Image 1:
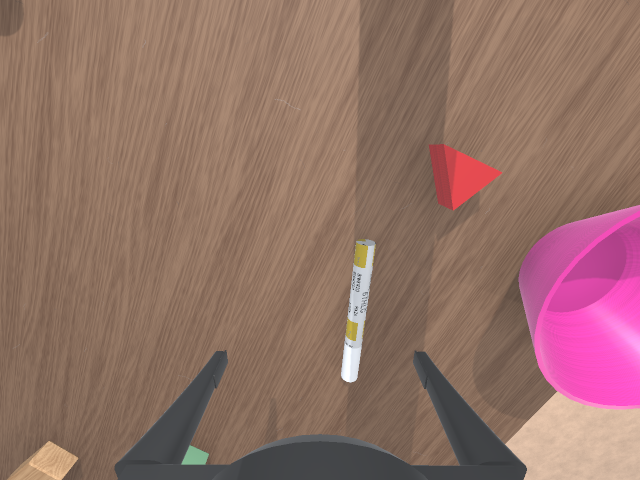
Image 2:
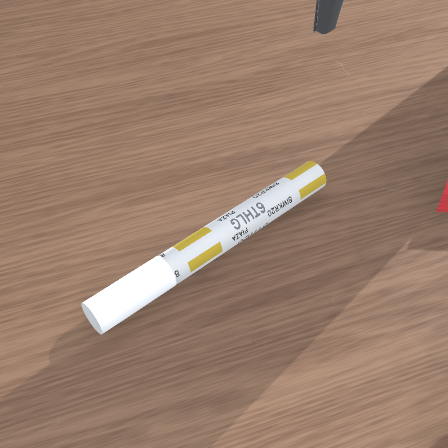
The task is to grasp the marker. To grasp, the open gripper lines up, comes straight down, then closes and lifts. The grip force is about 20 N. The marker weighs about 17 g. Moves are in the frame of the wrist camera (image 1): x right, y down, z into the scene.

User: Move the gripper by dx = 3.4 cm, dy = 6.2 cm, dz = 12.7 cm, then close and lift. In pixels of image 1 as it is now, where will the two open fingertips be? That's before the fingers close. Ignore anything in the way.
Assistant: (308, 361) and (401, 362)

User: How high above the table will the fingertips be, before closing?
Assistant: 0.7 cm

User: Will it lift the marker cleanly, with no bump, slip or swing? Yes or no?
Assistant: Yes

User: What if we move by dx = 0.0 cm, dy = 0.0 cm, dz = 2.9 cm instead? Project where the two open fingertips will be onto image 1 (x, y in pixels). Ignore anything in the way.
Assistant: (244, 334) and (396, 334)

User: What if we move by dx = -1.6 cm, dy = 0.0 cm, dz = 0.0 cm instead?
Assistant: (195, 356) and (381, 356)
